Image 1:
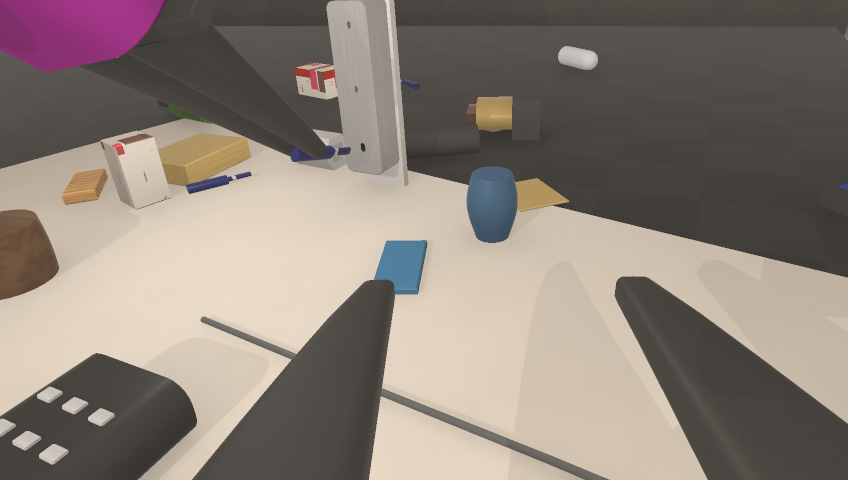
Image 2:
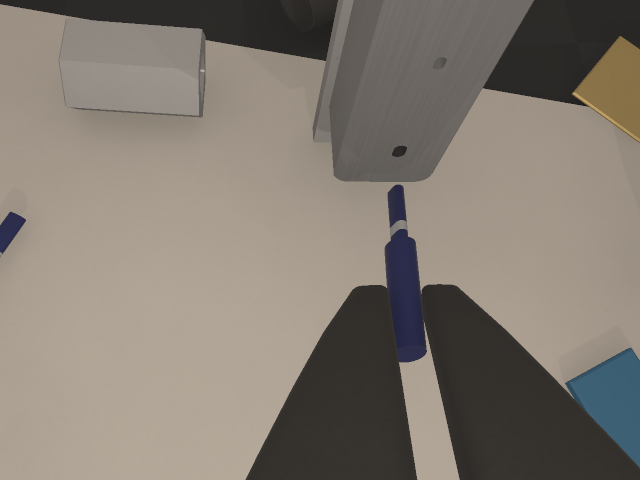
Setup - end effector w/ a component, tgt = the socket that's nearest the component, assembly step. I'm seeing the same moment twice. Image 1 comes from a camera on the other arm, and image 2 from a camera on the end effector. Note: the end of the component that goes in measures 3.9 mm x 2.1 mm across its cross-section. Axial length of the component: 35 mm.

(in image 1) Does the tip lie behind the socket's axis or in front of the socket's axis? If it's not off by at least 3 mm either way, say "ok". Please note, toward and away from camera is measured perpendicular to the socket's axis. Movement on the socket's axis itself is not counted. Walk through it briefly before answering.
Image 1: tip at (348,150), socket at (363,147)
Image 2: tip at (395,190), socket at (399,151)
Let g be the gap along the axis, d the offset away from image 1's camera, and s the offset downward in image 1
s ≈ -1.8 mm
In image 1 it looks 6.8 mm out along the axis: 0.65 g + 0.76 d = 6.8
In image 2 it looks -1.6 mm across the axis (right is positive): -0.98 d + 0.21 s = -1.6
Solving: g = 9.0 mm, d = 1.2 mm
Final answer: ok

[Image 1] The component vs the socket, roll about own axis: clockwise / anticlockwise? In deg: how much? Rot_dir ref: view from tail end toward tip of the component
clockwise, 23°

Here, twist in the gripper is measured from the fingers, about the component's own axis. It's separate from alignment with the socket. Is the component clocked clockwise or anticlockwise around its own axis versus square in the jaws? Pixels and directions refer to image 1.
clockwise

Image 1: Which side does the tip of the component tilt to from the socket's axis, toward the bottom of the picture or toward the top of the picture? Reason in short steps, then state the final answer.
Tip at (348,150)
30 mm back along its center line: (302,154)
If it were straight, that would be at (308,172)
The difference has a component of 18.3 px toward the top of the picture
At about 2.33 px/mm, that's 18.3 / 2.33 = 7.9 mm
Its tail end leans asin(7.9 / 30) = 15° that way, so its tip points toward the bottom of the picture
Final answer: down

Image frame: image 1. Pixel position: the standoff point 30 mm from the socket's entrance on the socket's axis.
(325,167)

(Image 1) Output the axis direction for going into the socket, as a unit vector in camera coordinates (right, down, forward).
[0.49, -0.44, 0.76]

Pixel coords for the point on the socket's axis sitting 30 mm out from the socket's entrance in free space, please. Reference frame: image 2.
(415,296)

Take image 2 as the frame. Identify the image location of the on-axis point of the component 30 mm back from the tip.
(406,328)

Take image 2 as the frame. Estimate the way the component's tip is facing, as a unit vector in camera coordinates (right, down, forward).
[0.01, -0.81, 0.59]

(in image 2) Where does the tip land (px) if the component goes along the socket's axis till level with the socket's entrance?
(391,148)

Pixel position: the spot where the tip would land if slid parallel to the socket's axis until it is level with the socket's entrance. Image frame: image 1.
(359,145)
